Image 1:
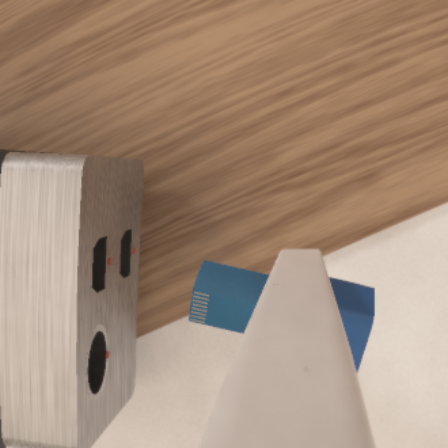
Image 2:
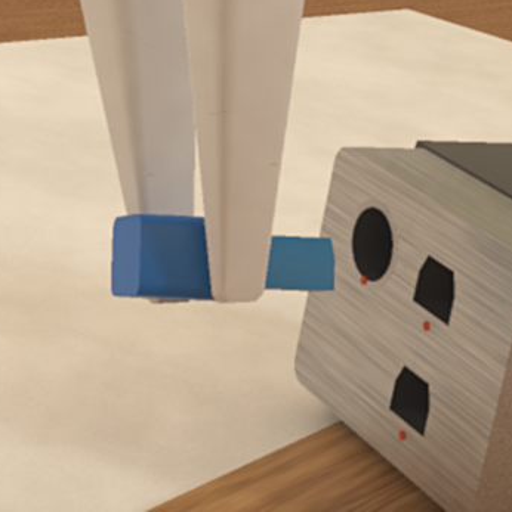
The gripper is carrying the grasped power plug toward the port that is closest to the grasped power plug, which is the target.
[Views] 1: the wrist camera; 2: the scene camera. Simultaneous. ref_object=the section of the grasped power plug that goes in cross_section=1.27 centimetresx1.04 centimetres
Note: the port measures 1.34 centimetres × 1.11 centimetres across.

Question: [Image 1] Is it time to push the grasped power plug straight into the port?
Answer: Not yet. Swing the grasped power plug's tail end 8 deg toward the top of the picture, pivoting on its tip. Turn it 23 deg clockwise, as seen from its tail end. Move the grasped power plug 4.9 mm toward the top of the picture and 2.6 mm away from the viewer. Then push it straight in.
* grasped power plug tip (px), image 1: x=195, y=293
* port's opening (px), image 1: x=99, y=265
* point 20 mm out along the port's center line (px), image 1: x=178, y=271
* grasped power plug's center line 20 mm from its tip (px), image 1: x=277, y=312
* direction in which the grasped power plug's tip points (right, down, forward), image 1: [-0.97, -0.22, -0.06]
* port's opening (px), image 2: x=435, y=288
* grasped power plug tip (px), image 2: x=322, y=264
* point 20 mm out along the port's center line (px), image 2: x=351, y=289
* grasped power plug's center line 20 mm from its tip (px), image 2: x=227, y=260
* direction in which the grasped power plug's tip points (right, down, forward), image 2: [0.96, 0.06, 0.26]
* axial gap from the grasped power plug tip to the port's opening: 24.9 mm
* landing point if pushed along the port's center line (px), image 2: x=427, y=264
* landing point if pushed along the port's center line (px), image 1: x=94, y=285

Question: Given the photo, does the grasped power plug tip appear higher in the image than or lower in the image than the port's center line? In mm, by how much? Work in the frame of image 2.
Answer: 4.8 mm higher
